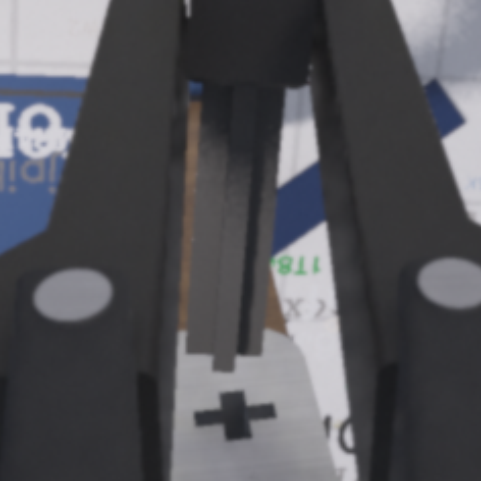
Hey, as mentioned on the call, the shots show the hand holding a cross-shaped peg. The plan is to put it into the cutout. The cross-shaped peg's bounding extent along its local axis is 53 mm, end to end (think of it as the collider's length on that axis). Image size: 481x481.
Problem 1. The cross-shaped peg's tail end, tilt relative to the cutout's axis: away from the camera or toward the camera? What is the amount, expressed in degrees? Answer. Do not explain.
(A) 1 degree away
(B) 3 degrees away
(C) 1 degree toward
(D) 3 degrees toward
D

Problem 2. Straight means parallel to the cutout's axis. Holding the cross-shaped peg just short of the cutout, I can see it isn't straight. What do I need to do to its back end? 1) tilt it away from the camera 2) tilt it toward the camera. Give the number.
1

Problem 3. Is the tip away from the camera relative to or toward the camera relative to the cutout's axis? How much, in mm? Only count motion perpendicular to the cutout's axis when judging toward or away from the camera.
4.0 mm away

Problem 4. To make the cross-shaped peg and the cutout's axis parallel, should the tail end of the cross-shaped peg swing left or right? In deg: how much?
5 degrees left

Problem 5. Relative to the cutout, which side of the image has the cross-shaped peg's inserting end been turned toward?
Left

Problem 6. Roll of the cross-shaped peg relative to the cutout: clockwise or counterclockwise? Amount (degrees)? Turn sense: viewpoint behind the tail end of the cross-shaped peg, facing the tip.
5 degrees clockwise

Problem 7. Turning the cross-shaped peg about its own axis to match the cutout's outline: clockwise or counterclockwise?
counterclockwise

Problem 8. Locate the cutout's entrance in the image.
(235, 414)

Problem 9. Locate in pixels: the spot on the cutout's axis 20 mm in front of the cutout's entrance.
(230, 261)

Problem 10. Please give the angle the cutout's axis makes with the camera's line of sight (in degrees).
55

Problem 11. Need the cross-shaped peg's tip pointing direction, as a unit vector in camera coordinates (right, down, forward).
[-0.10, 0.93, 0.36]

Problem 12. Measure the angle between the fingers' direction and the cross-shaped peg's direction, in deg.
99

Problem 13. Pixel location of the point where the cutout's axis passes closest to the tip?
(233, 369)

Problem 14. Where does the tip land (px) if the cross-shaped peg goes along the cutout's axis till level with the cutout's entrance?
(225, 394)

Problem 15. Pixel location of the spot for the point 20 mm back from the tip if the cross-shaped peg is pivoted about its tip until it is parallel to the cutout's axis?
(217, 196)
